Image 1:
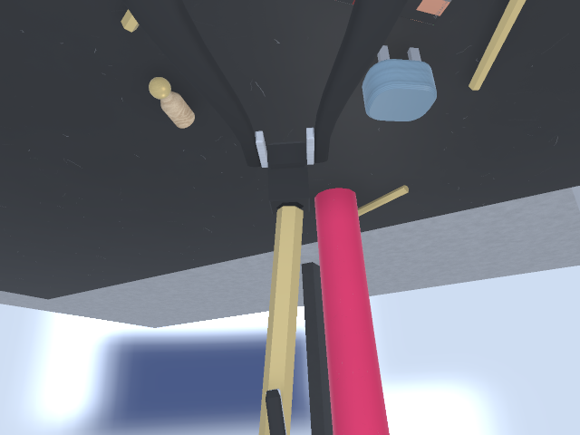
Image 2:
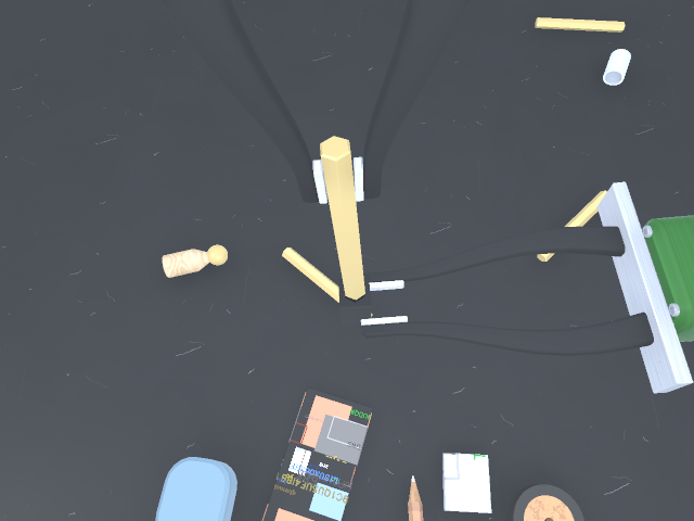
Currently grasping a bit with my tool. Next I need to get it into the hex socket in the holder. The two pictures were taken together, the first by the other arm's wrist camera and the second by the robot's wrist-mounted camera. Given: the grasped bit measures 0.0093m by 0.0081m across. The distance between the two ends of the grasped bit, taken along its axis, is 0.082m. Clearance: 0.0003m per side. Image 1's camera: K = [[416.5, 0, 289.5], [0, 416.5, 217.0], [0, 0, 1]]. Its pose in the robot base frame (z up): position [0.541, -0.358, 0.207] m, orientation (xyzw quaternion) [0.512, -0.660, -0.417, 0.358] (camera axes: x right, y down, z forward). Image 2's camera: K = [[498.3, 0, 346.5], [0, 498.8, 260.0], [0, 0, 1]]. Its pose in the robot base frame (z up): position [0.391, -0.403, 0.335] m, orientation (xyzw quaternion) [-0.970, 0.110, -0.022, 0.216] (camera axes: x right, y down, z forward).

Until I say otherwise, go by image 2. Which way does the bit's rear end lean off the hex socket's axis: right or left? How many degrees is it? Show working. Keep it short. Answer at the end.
Leading end at [354, 290]
50 mm back along its center line: [344, 217]
If it were straight, that would be at [350, 232]
The difference has a component of 5.0 px left
At about 3.14 px/mm, that's 5.0 / 3.14 = 1.6 mm
Its rear end leans asin(1.6 / 50) = 2° that way, so its leading end points right
Answer: 2° left

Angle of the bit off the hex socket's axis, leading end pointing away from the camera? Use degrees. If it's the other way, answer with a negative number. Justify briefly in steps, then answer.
Leading end at [354, 290]
50 mm back along its center line: [344, 217]
If it were straight, that would be at [350, 232]
The difference has a component of 16.3 px away from the camera
At about 2.75 px/mm, that's 16.3 / 2.75 = 5.9 mm
Its rear end leans asin(5.9 / 50) = 7° that way, so its leading end points toward the camera
Answer: -7

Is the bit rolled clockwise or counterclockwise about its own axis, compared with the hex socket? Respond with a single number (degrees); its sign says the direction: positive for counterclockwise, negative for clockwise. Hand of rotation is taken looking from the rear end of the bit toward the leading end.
3
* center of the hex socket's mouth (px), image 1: [290, 207]
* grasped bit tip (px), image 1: [290, 209]
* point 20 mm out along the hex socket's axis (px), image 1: [293, 261]
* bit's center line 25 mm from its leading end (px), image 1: [285, 279]
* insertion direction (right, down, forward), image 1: [-0.05, -0.93, 0.36]
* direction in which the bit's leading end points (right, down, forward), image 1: [0.07, -0.94, 0.33]
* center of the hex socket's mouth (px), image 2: [354, 291]
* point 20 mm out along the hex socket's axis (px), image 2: [352, 271]
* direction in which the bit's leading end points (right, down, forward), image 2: [0.08, 0.52, 0.85]
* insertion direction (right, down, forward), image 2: [0.04, 0.42, 0.91]
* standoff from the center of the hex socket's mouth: 1.0 mm
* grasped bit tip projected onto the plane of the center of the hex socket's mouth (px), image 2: [355, 291]
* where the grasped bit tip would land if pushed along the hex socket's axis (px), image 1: [290, 206]
